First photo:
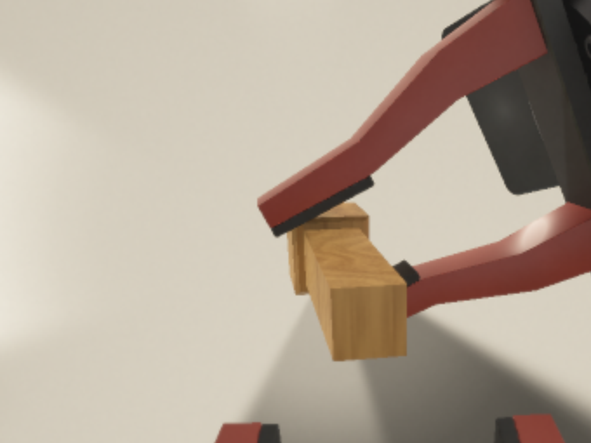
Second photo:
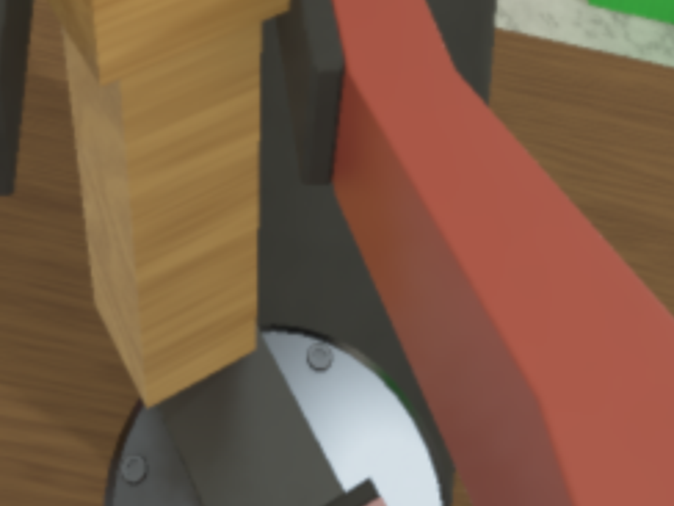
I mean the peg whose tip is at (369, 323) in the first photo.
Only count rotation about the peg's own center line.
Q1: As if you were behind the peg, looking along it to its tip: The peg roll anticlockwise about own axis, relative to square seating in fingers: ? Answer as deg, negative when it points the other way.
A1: 25.7
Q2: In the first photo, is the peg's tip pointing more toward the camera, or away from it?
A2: toward
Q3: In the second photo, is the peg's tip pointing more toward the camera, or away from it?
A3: away
